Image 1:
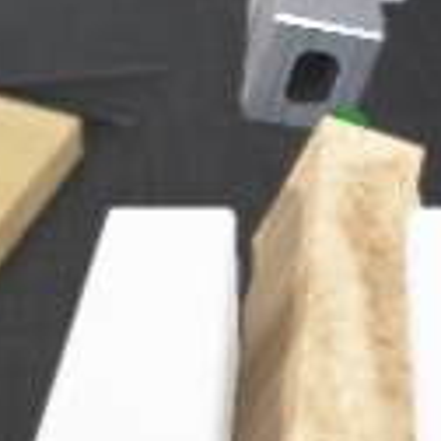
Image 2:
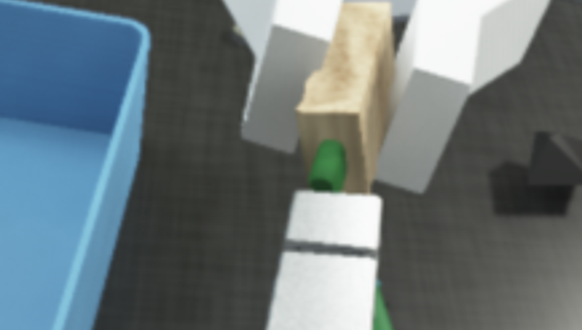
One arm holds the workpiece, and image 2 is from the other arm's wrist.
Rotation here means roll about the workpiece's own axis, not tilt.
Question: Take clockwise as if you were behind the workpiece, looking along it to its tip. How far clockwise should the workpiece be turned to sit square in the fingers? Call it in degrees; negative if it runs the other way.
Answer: -22
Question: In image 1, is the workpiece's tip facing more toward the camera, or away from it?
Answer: Away
